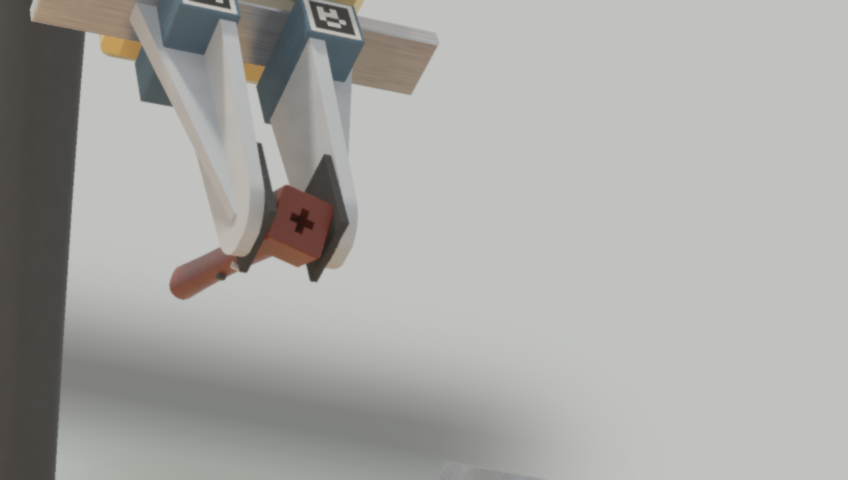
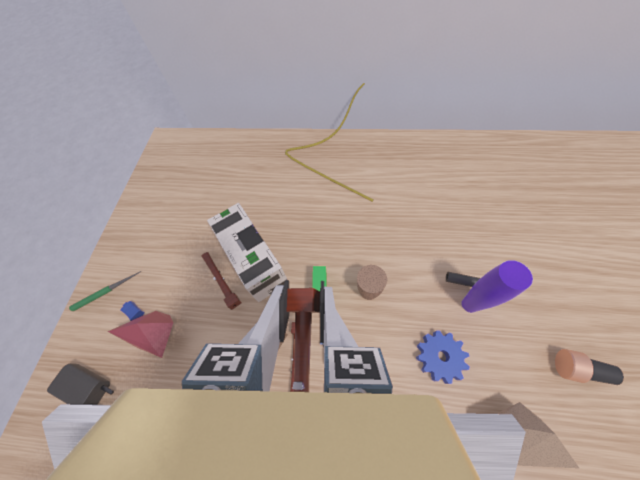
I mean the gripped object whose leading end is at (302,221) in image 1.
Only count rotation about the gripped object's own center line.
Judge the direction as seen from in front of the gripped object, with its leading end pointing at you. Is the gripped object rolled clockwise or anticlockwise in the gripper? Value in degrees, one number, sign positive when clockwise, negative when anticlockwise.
+16
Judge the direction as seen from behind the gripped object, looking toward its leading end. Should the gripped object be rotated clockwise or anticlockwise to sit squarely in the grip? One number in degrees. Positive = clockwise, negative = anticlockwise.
+16
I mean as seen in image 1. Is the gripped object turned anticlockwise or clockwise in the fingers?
clockwise
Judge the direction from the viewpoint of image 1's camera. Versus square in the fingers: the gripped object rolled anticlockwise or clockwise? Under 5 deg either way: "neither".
clockwise
